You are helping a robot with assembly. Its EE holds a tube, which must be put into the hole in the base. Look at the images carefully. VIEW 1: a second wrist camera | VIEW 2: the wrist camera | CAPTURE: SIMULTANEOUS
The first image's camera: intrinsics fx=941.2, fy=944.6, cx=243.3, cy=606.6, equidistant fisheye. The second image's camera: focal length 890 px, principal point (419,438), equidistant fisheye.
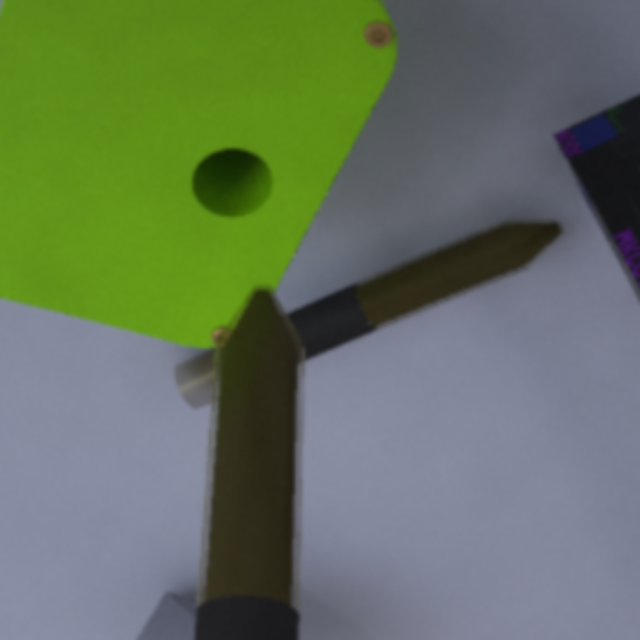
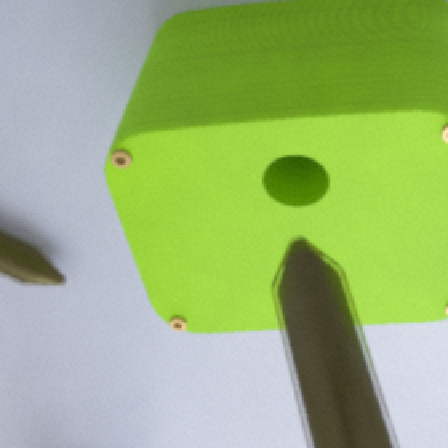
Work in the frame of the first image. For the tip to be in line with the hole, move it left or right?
Left
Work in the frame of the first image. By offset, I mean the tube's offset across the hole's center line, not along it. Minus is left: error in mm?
4.1 mm
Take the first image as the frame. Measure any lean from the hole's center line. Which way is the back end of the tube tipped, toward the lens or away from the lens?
Away from the lens
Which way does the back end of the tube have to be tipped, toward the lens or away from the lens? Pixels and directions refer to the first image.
Toward the lens
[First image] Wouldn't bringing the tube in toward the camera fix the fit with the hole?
Yes
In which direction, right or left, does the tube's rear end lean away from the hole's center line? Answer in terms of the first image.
Left
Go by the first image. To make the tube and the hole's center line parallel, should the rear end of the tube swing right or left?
Right
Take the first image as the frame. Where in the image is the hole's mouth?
(232,183)
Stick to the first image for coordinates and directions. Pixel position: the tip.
(262,291)
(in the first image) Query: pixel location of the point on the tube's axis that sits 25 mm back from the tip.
(256,426)
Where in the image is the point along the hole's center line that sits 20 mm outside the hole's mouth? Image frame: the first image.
(233,245)
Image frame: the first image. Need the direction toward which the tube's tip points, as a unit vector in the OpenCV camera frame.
[0.05, -0.93, 0.37]
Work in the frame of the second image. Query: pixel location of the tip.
(297,242)
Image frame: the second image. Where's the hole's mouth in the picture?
(296,181)
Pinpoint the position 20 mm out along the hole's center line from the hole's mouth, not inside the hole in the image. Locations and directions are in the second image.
(288,246)
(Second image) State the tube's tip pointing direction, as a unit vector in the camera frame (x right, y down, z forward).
[-0.26, -0.77, 0.58]
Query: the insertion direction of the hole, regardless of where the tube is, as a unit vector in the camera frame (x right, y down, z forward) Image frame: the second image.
[-0.02, -0.82, 0.57]
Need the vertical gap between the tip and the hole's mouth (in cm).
2.54 cm
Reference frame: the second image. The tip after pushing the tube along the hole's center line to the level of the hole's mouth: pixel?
(307,158)
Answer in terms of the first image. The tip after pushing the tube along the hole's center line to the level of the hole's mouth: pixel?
(257,207)
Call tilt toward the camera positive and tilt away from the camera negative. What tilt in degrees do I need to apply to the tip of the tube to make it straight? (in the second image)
+5°
